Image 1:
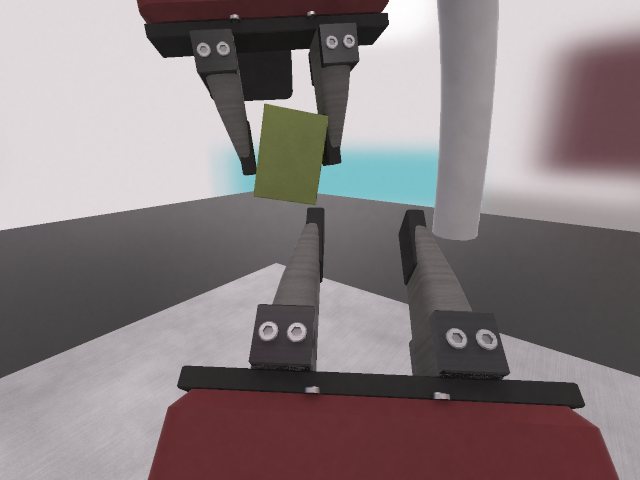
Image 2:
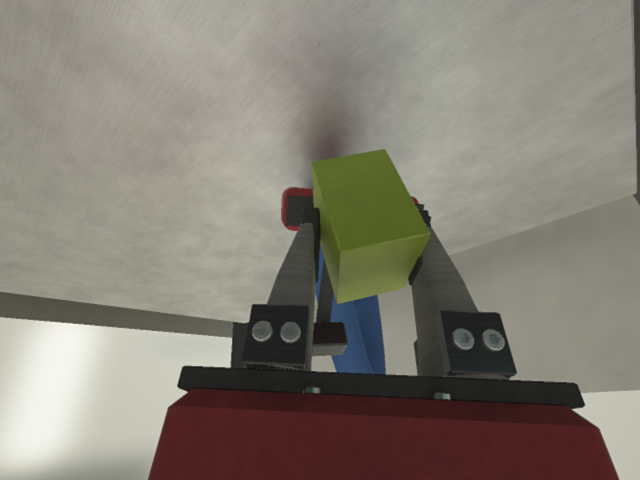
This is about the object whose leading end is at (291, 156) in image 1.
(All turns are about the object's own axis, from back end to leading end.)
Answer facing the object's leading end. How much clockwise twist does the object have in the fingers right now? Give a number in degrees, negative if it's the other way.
16
